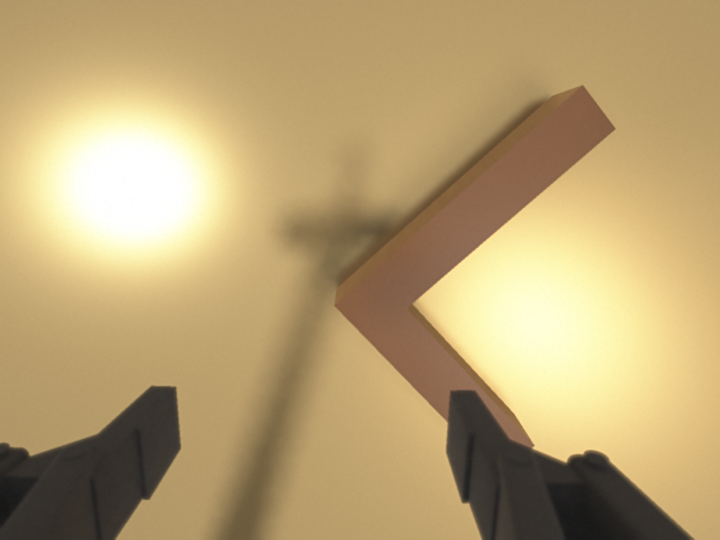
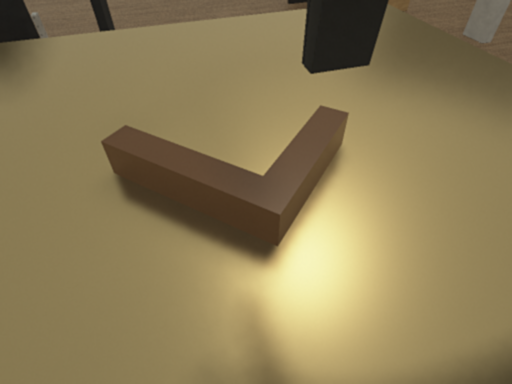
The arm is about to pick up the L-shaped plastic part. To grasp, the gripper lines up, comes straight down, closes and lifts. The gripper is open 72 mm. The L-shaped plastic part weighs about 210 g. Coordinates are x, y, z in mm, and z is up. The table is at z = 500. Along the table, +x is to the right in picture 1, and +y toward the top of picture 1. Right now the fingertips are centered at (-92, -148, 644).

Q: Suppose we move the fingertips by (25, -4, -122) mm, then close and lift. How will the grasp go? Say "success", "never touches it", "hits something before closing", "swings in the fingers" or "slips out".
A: success

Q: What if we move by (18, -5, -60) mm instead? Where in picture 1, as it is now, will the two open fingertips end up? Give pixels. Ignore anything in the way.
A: (281, 347) and (461, 350)

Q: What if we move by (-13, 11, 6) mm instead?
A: (110, 392) and (400, 396)
